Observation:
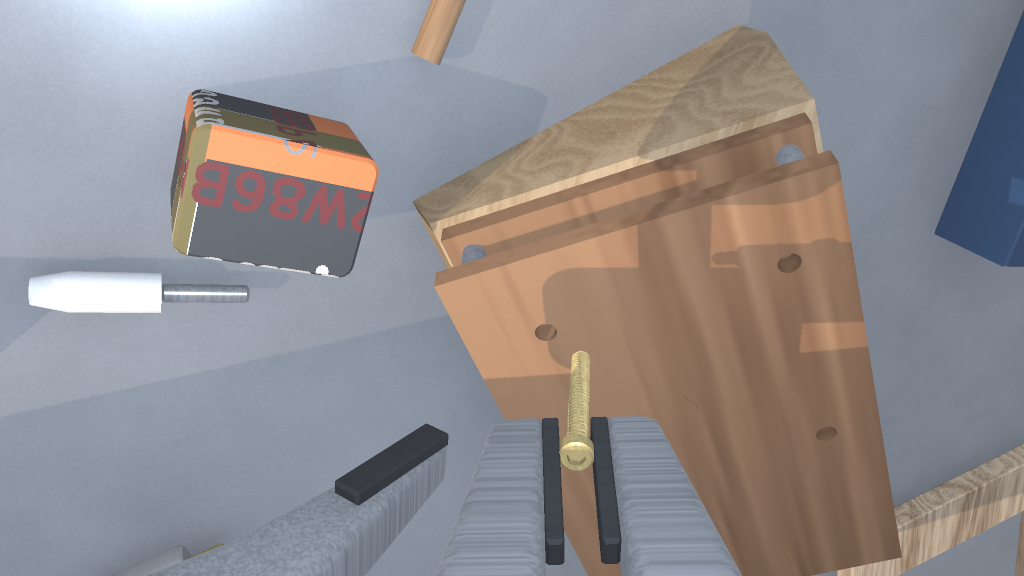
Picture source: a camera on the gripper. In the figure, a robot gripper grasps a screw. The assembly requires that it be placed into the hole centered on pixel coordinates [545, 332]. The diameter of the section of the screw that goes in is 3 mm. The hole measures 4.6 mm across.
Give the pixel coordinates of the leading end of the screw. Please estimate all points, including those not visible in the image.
(581, 358)

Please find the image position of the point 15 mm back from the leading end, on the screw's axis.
(578, 411)

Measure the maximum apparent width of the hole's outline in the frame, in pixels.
22 px

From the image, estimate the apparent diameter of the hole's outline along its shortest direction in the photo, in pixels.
17 px

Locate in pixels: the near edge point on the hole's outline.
(545, 323)

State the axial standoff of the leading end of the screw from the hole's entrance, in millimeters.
34 mm

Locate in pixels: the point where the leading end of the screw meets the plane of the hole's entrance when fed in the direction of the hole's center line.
(570, 243)

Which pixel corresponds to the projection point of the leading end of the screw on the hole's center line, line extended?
(550, 454)

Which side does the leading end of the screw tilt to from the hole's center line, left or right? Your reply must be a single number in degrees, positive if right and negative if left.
4.2

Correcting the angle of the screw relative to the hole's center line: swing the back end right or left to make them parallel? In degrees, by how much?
Right, 4.2°

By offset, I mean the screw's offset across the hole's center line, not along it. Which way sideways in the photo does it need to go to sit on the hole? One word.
left

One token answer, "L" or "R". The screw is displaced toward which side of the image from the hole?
R

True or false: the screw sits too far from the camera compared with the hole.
False

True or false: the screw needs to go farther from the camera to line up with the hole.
True

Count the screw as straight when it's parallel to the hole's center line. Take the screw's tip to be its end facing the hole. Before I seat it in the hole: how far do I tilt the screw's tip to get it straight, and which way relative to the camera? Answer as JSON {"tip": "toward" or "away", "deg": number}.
{"tip": "toward", "deg": 11.2}

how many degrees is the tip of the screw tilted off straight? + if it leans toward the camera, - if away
-11.2°
